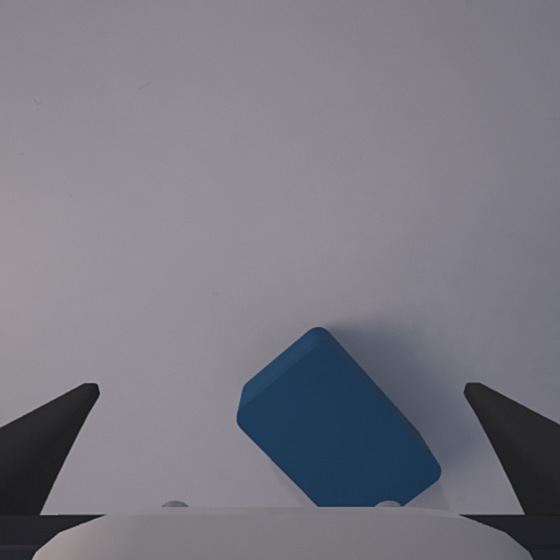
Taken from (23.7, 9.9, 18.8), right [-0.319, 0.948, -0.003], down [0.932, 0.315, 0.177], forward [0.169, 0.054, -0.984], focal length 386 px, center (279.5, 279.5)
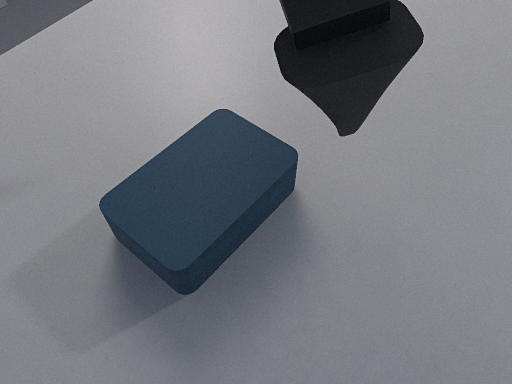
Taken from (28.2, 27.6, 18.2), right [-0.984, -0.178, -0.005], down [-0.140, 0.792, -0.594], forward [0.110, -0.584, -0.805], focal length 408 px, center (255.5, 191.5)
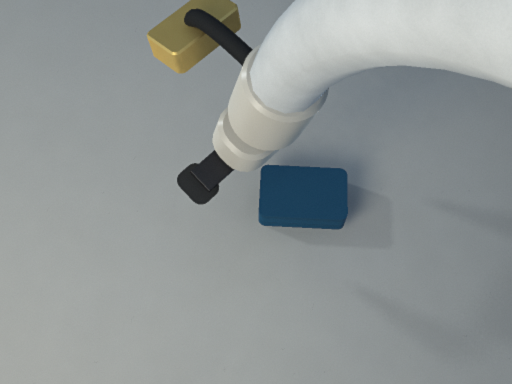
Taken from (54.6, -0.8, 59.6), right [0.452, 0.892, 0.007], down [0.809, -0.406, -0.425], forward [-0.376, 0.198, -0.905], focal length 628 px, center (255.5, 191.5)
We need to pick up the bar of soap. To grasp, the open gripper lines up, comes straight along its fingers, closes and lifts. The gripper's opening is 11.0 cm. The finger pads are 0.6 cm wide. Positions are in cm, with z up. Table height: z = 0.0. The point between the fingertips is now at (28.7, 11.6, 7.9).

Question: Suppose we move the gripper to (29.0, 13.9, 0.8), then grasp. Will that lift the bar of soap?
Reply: No.

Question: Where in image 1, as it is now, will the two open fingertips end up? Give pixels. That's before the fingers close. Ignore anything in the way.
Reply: (210, 341) and (436, 341)

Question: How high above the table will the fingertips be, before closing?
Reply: 0.8 cm
